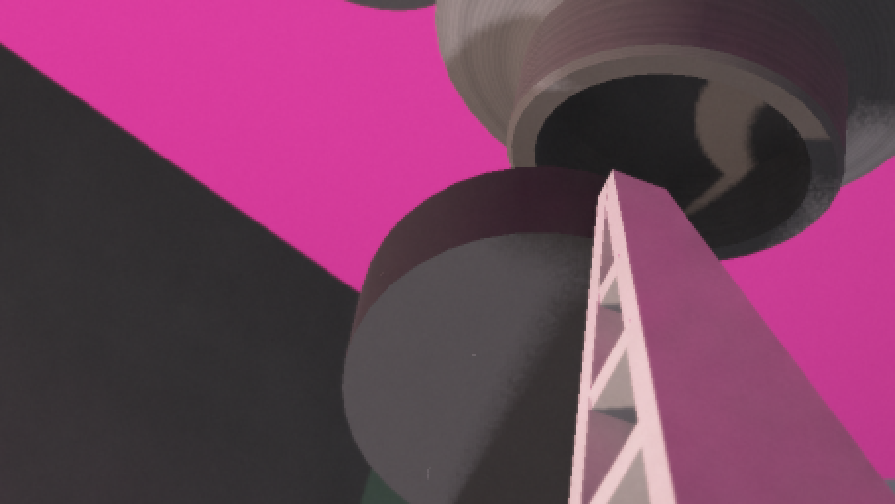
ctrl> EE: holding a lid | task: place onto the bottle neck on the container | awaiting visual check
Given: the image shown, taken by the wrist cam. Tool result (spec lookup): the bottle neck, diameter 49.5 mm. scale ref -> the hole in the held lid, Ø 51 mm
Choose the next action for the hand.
Swing the lid's tail end 7° left and 24° to the far side, pivoting on its leading end. Move the lid 15.6 mm right and 17.2 mm to the near side. Then push it straight on.
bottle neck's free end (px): (669, 169)
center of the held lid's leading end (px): (537, 325)
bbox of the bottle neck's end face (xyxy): [512, 55, 835, 261]
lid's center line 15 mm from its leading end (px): (537, 386)
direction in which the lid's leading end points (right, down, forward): [0.06, -0.55, 0.83]
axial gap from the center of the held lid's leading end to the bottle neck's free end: 20.1 mm
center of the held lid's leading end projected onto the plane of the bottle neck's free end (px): (558, 220)
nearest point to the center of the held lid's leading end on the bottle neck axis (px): (654, 281)
